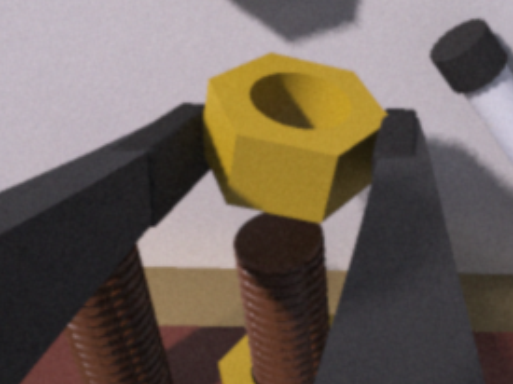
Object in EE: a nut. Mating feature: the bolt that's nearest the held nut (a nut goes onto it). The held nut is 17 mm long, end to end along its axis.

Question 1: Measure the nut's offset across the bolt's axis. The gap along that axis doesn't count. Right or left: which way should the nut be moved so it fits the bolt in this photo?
left
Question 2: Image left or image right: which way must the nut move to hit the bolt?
Image left
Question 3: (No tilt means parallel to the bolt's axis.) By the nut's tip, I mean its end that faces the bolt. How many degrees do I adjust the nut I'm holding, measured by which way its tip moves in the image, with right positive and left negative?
13°
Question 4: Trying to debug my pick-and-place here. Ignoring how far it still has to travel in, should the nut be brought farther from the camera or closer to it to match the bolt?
Closer
